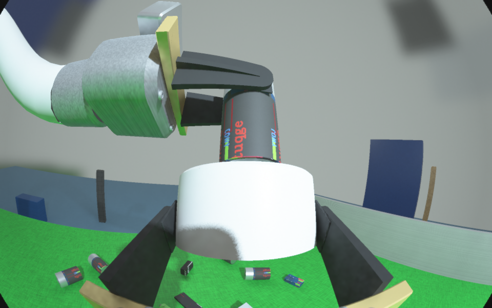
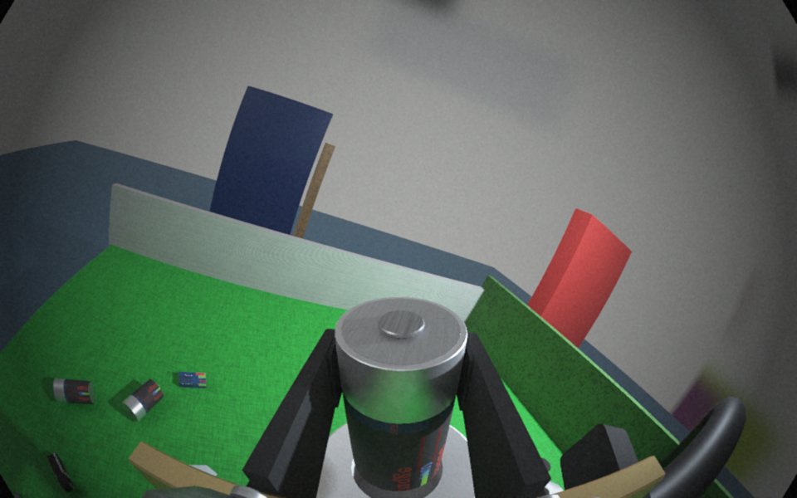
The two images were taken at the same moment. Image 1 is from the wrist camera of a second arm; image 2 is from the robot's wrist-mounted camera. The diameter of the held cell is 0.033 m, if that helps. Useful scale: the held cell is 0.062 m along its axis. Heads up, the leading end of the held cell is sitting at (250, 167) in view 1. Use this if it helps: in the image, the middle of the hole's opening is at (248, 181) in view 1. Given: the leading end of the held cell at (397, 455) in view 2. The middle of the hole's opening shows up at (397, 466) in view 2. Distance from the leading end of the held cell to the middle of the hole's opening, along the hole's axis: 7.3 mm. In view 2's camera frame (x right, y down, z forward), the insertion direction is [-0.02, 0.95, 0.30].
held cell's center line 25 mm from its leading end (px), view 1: (249, 126)
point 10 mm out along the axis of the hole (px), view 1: (248, 162)
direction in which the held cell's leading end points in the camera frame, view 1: [0.00, 0.93, -0.36]
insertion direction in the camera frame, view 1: [0.00, 0.93, -0.36]
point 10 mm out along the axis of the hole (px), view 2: (397, 453)
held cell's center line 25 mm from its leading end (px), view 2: (398, 416)
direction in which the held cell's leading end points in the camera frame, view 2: [-0.02, 0.95, 0.30]
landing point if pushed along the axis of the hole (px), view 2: (397, 463)
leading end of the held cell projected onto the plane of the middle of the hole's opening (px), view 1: (250, 181)
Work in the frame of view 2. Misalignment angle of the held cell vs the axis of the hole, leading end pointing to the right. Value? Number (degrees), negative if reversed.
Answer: 0
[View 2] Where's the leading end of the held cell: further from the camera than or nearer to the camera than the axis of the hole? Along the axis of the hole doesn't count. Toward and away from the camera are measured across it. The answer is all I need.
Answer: further
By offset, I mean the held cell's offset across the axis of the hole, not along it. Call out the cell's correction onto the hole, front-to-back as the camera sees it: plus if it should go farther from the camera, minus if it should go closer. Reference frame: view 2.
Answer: -1 mm
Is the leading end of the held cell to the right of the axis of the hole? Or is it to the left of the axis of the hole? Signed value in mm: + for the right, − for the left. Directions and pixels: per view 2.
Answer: 0
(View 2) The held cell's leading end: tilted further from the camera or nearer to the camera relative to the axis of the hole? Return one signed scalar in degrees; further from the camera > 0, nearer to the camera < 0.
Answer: 0
